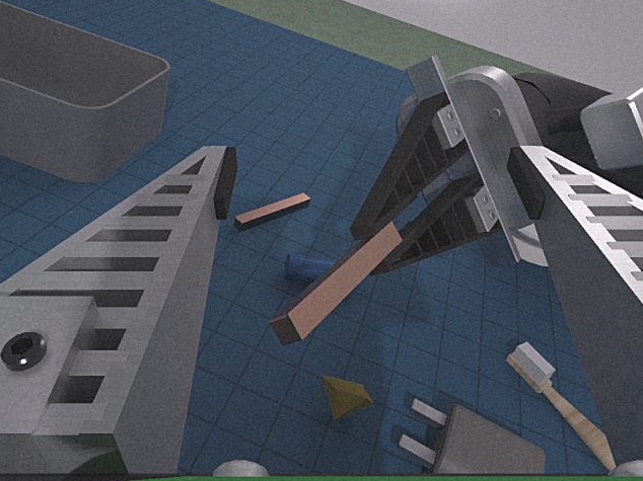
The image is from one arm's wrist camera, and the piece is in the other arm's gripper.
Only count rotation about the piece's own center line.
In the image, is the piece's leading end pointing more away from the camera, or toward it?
Toward
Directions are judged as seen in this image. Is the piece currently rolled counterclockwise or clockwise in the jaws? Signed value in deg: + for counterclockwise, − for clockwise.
7
